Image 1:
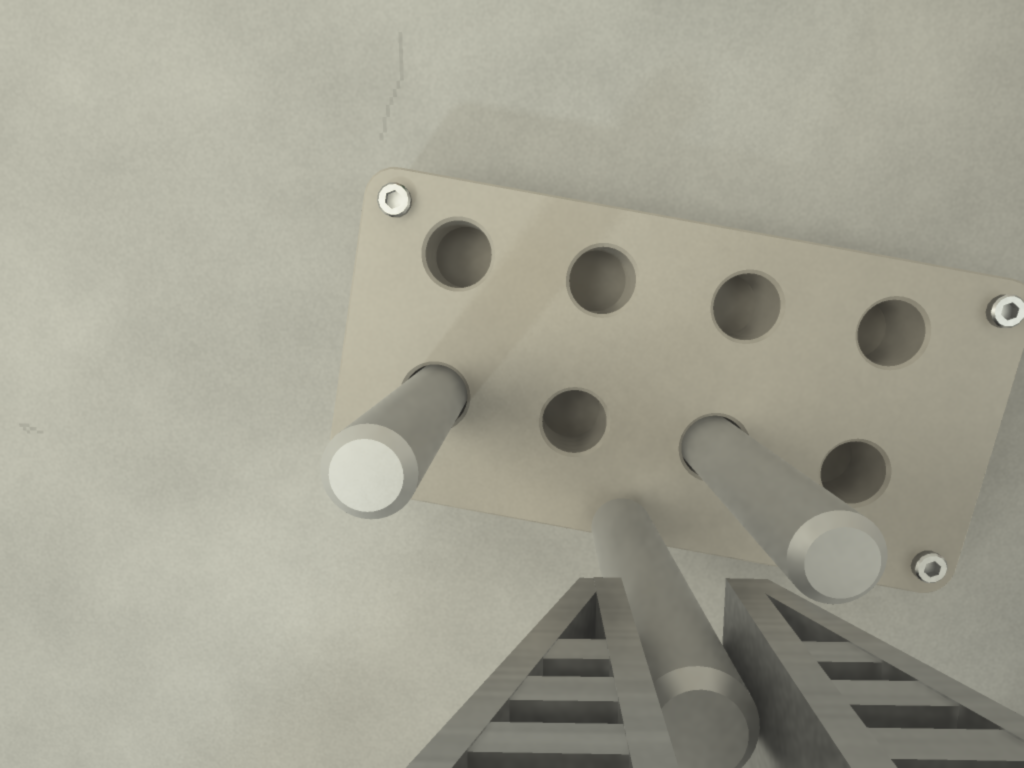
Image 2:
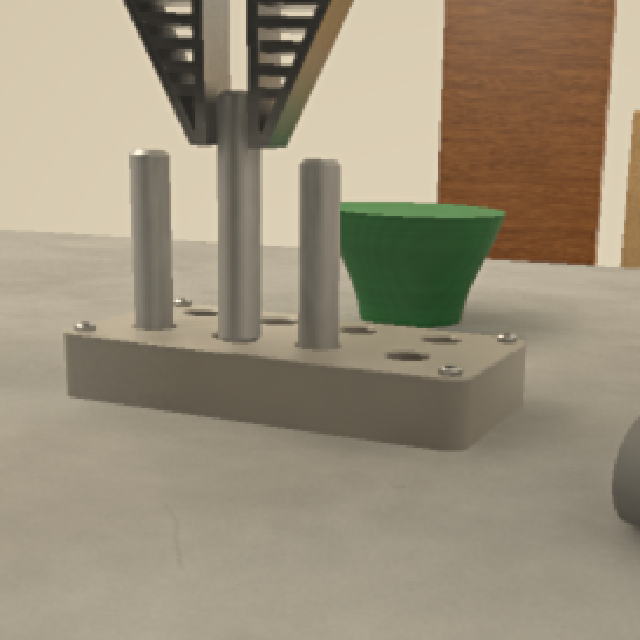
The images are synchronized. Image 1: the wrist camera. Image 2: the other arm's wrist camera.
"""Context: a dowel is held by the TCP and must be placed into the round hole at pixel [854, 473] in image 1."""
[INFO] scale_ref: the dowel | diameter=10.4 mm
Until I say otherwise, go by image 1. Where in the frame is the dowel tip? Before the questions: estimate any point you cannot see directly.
[620, 525]
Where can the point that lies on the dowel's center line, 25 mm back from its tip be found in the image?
[640, 578]
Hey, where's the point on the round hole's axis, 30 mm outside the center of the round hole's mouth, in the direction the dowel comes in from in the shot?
[970, 541]
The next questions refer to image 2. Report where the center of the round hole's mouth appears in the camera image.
[407, 355]
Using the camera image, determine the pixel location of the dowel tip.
[239, 341]
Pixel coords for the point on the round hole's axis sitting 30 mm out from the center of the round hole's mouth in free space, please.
[411, 236]
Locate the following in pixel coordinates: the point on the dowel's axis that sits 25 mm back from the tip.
[239, 240]
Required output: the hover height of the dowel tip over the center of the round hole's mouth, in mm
2.4
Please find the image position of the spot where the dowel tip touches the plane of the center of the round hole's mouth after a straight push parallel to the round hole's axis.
[239, 350]
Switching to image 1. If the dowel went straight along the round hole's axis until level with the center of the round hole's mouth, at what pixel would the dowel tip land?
[618, 520]
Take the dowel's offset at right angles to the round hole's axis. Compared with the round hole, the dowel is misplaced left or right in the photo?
Left
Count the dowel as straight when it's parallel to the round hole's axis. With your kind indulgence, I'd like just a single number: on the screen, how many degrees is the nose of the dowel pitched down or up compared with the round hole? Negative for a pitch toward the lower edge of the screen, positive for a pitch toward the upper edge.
-5°
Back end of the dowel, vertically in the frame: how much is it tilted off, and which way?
5°, up
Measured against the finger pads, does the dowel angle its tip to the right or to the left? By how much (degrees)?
1 degree right
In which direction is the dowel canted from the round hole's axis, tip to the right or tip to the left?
right
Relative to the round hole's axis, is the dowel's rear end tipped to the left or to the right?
left
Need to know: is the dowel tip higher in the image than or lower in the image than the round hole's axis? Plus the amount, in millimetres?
9.1 mm lower
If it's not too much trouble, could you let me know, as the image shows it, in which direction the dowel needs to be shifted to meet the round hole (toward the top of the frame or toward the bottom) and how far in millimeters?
Toward the top of the frame, 9.1 mm
